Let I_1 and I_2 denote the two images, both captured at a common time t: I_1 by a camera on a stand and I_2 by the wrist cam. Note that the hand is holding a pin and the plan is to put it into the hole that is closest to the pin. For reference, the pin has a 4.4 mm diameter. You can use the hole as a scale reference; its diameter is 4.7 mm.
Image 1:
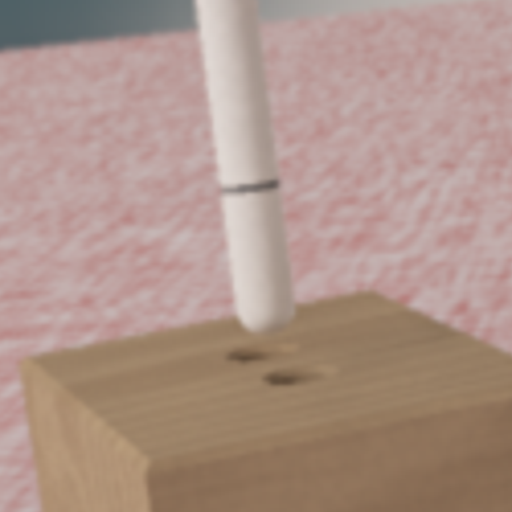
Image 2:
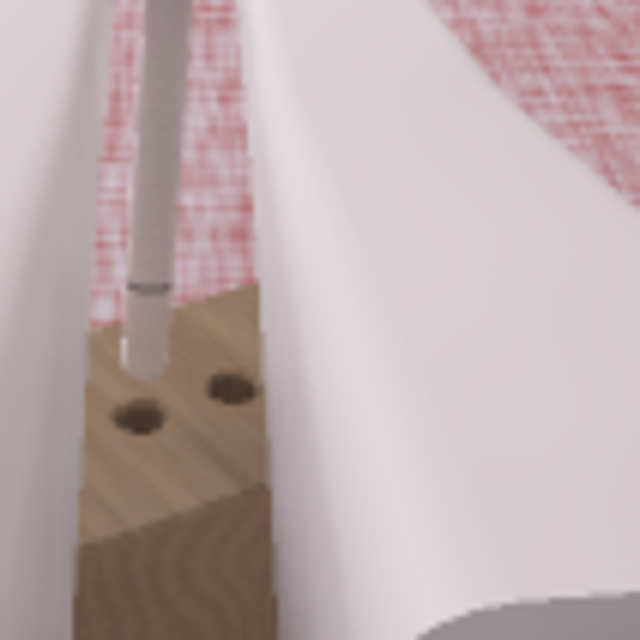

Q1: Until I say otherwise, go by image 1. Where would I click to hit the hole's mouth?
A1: (299, 374)

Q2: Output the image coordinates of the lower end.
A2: (269, 334)

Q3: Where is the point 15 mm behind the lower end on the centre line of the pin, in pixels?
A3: (244, 136)

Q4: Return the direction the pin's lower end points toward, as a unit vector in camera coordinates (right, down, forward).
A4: [0.12, 0.98, 0.17]

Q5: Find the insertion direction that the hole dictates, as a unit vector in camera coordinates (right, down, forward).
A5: [0.13, 0.96, 0.23]

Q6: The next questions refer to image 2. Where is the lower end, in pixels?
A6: (143, 377)

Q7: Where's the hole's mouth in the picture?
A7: (142, 416)

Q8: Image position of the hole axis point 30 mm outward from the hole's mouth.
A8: (139, 141)

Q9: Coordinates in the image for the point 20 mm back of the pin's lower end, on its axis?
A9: (155, 197)

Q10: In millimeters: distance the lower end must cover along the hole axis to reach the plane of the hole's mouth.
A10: 3 mm

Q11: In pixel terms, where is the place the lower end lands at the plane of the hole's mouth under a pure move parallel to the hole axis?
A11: (143, 404)

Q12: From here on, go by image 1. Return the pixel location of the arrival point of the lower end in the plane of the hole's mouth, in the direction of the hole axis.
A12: (275, 376)

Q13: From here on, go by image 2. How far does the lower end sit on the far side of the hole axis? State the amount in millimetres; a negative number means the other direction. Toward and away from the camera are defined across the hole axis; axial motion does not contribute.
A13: 2

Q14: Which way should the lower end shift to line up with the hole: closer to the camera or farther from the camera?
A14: closer

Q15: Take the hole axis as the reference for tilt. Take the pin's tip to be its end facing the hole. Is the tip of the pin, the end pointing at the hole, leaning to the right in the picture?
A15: No

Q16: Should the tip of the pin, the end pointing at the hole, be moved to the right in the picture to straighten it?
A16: Yes
